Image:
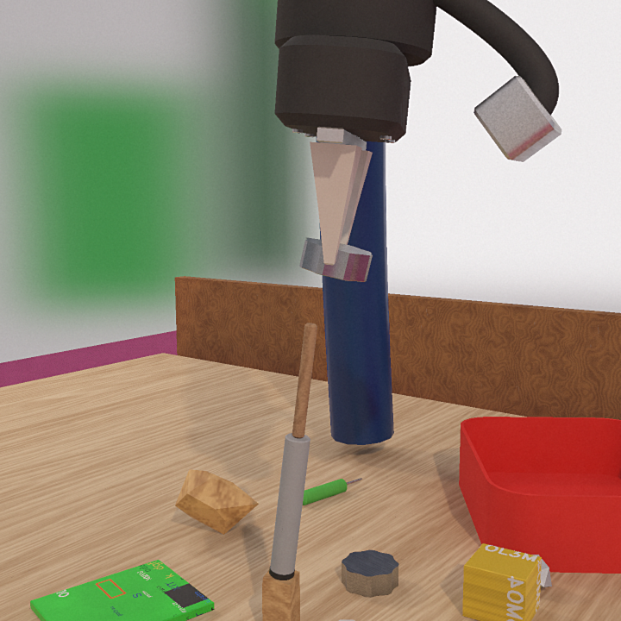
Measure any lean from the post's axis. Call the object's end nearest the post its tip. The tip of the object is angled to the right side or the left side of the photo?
It is angled to the left side.
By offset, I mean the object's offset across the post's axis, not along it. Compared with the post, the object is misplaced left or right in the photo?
Right
